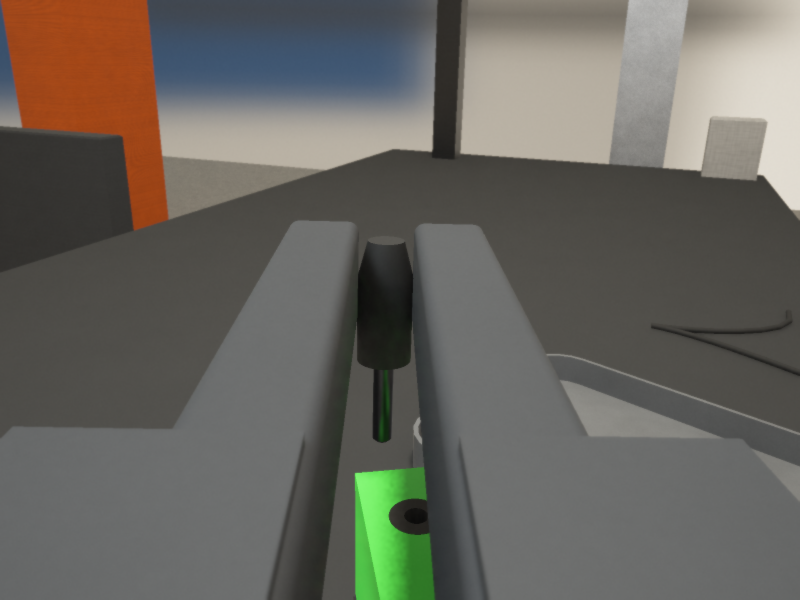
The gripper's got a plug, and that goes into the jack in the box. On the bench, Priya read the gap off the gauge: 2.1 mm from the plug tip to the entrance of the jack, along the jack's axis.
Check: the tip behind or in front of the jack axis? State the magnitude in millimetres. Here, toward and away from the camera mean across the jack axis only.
behind, 21.4 mm

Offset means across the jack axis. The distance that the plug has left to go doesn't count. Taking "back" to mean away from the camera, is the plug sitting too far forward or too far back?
too far back

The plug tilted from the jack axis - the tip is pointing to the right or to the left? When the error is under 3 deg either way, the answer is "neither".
neither

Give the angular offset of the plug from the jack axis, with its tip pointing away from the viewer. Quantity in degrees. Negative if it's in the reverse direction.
-1

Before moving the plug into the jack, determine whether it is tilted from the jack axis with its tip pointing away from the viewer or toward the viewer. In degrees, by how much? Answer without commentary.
toward, 1 deg

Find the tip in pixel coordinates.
[382, 439]

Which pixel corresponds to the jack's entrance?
[416, 516]

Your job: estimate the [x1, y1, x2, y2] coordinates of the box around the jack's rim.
[404, 508, 428, 524]

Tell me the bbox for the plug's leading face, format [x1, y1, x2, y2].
[375, 435, 388, 442]

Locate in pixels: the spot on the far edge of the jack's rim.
[416, 508]

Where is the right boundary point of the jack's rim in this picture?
[428, 516]

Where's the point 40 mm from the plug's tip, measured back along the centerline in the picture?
[386, 250]

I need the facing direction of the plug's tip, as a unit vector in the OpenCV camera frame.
[-0.03, 0.95, 0.31]

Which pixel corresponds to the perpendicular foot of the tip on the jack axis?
[416, 506]

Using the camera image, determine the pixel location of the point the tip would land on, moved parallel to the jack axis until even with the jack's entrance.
[381, 448]

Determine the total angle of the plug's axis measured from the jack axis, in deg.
2 deg
